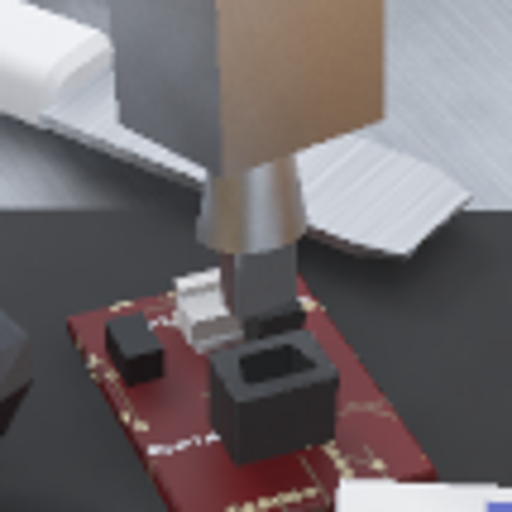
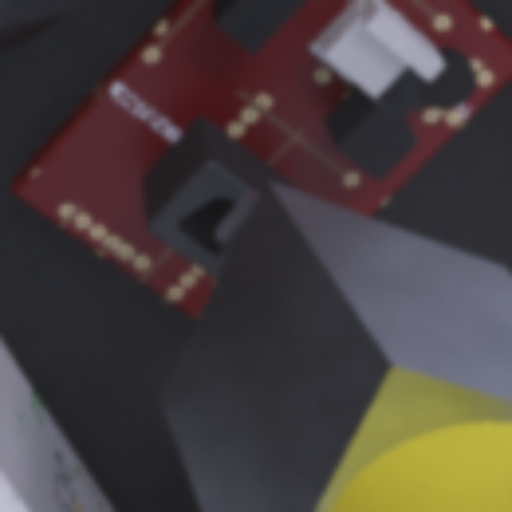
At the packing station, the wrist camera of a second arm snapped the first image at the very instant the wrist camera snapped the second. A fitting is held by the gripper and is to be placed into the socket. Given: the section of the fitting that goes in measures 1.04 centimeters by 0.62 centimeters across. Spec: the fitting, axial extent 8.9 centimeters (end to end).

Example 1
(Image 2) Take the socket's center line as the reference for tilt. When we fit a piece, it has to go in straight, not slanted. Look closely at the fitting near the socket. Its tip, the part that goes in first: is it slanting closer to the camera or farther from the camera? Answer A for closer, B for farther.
B
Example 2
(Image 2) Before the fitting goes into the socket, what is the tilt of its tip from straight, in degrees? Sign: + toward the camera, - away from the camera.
-5°
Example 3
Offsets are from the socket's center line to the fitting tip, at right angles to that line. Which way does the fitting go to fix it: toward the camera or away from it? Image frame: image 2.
Away from the camera, 3.8 mm.
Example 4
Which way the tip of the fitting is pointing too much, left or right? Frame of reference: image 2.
It points too much to the left.
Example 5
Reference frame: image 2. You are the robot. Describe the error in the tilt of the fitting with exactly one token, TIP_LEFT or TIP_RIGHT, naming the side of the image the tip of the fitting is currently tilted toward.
TIP_LEFT
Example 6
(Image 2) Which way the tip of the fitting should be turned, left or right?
It should be turned to the right.
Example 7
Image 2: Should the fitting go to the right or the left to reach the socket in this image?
The left
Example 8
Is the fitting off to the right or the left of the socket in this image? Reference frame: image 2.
The right
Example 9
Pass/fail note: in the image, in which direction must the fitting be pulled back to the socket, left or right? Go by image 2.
Left
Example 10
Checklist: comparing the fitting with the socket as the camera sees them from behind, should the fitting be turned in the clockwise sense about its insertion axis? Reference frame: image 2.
Yes
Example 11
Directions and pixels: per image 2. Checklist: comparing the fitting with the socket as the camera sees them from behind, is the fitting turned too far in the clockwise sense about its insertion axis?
No
